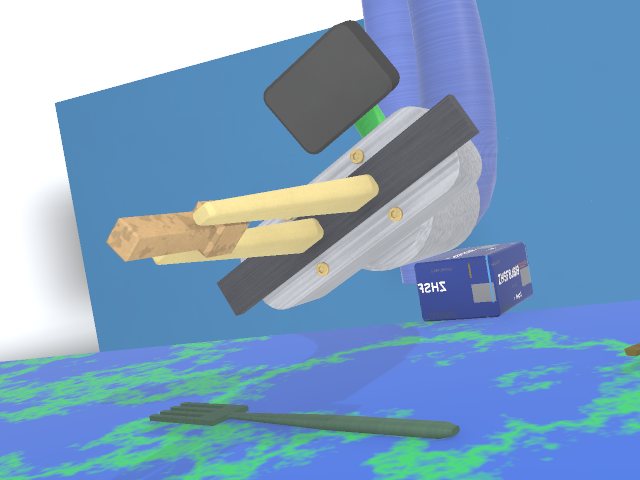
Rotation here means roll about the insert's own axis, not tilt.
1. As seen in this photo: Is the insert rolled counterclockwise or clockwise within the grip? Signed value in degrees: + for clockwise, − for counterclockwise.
-17

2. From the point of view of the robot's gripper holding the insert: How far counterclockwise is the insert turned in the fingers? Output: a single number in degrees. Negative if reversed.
-17

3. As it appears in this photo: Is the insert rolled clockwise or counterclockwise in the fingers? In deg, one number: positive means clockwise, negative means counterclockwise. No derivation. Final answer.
-17
